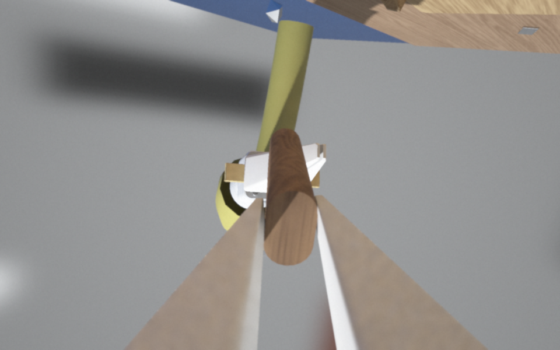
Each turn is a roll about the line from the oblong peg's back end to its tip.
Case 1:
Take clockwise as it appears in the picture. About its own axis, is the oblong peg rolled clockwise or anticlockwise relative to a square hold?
Clockwise
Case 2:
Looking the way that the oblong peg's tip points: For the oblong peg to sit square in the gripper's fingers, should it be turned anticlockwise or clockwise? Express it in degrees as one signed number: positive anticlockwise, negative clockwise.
+9
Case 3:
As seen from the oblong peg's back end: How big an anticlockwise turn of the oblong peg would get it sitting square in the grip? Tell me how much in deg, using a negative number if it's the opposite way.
+9
